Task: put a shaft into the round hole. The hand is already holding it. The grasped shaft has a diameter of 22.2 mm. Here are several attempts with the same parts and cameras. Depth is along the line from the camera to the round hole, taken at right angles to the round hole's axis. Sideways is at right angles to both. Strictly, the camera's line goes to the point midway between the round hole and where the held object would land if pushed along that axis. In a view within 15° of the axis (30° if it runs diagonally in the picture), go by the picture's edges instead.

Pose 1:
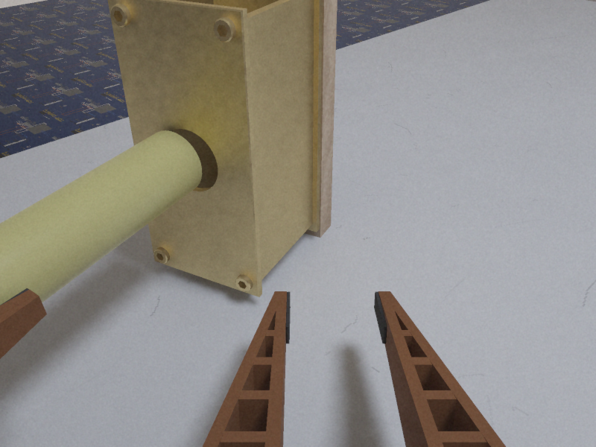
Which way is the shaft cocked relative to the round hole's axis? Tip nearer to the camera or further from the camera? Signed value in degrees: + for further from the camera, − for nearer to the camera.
0
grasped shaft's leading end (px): (174,161)
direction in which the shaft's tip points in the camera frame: [0.46, -0.49, 0.74]
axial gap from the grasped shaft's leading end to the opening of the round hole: 2.0 mm

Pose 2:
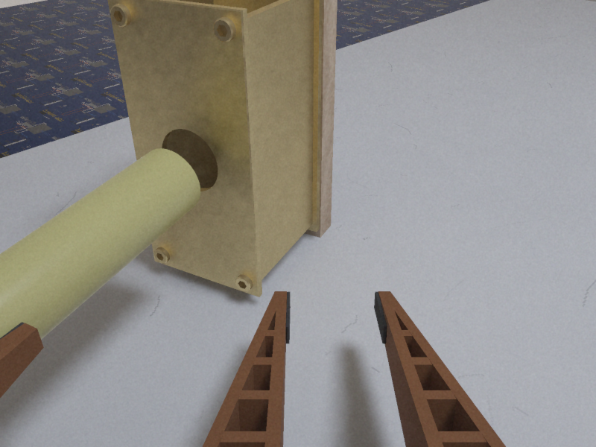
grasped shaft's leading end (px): (171,180)
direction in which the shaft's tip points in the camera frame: [0.44, -0.52, 0.73]
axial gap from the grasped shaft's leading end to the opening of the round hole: 10.8 mm

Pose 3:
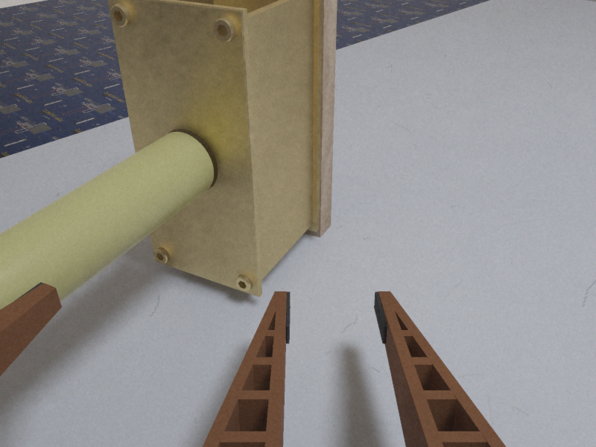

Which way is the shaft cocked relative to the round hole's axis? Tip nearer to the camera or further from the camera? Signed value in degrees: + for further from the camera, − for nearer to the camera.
0
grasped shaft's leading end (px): (185,163)
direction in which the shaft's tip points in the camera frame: [0.46, -0.49, 0.74]
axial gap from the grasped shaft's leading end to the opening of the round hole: 2.1 mm

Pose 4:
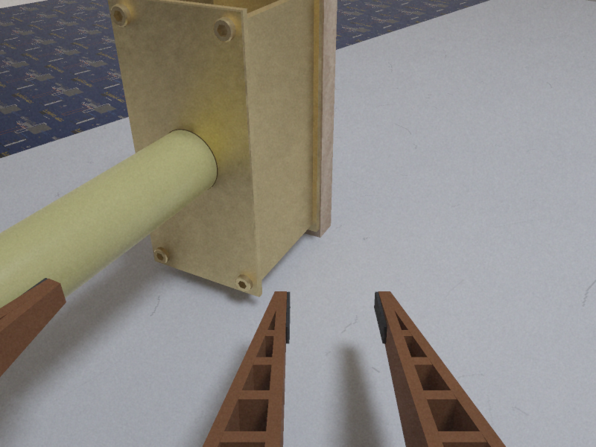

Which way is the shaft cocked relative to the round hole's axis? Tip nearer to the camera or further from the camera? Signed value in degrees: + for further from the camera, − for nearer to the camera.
0
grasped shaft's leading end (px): (189,161)
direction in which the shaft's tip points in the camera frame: [0.47, -0.49, 0.74]
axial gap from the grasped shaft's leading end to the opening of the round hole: 0.2 mm

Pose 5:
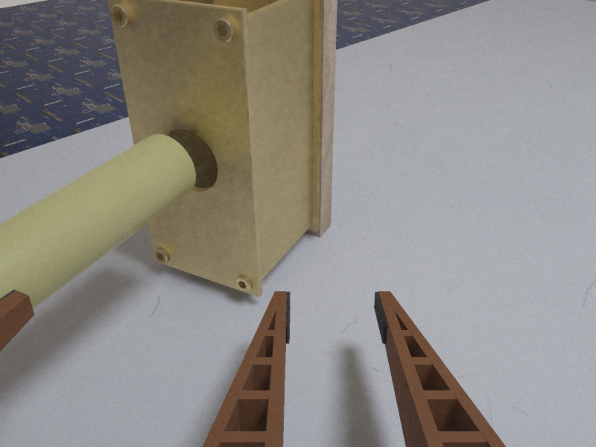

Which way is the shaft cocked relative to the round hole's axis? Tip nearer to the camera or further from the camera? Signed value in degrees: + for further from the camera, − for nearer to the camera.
-1
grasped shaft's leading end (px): (168,165)
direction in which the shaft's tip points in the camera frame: [0.47, -0.50, 0.73]
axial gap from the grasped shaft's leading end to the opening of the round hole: 5.9 mm

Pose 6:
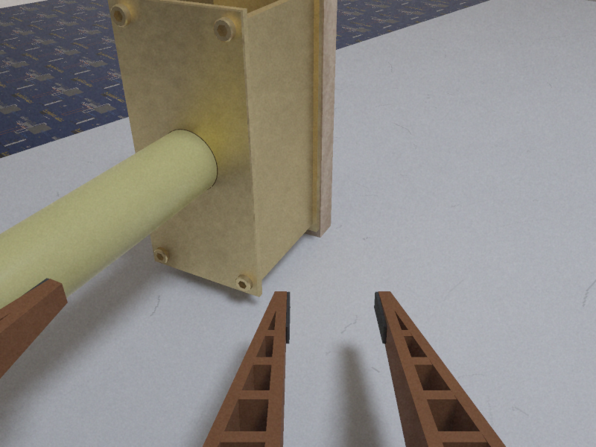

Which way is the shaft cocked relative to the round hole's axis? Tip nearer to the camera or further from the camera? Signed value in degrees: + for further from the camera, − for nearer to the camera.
0
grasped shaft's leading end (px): (189,161)
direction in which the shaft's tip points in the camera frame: [0.46, -0.49, 0.74]
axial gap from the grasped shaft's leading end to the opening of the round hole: 0.2 mm

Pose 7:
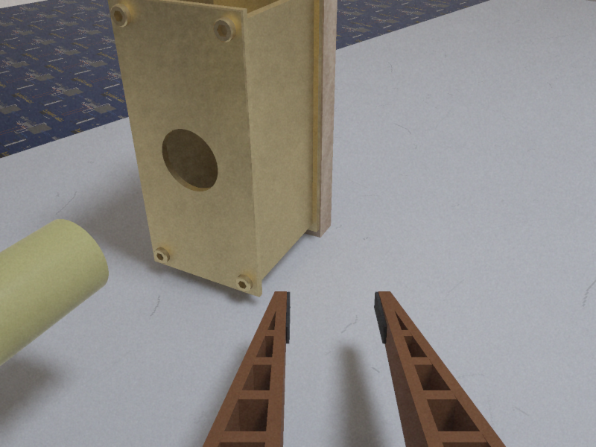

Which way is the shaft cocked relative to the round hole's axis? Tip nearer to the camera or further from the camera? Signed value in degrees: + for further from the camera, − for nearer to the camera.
1
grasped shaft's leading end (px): (76,255)
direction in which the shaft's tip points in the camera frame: [0.46, -0.47, 0.75]
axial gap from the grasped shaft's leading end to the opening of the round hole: 51.7 mm

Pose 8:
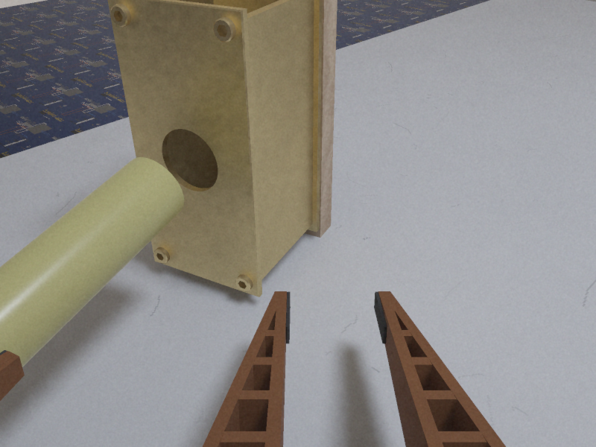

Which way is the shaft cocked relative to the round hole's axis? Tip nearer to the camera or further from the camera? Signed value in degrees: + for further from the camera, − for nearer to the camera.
-5
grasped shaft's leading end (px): (155,186)
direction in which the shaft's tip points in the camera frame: [0.46, -0.60, 0.66]
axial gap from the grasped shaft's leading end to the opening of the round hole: 14.1 mm
